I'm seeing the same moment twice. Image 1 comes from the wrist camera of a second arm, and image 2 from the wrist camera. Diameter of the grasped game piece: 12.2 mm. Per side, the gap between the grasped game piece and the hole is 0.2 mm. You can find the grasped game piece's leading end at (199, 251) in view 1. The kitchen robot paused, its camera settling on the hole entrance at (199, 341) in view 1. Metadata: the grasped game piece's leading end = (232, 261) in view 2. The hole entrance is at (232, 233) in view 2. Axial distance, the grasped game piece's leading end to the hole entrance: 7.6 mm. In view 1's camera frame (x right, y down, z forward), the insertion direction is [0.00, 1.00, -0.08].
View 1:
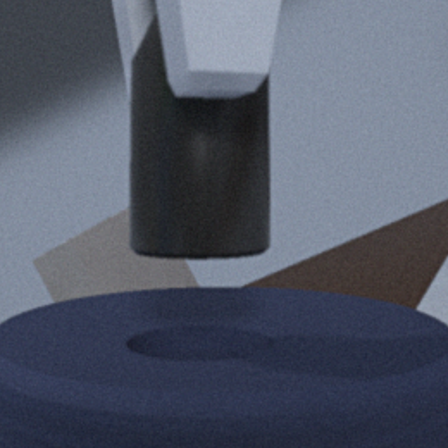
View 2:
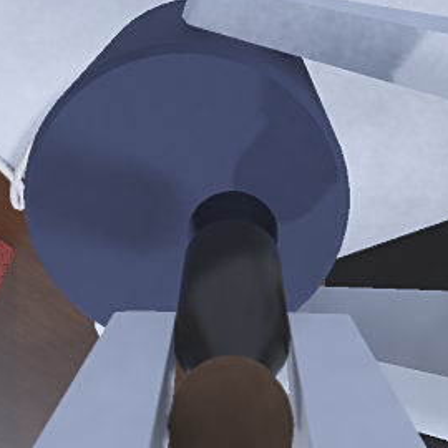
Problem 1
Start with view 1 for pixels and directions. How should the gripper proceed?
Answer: It's lined up and straight, so guide it straight in.
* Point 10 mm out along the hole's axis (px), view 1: (200, 223)
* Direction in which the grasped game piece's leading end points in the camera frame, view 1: [0.00, 1.00, -0.08]
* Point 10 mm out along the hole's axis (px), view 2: (232, 271)
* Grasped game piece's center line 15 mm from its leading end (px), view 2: (231, 333)
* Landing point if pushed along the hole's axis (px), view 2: (232, 233)
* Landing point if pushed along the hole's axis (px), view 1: (199, 341)
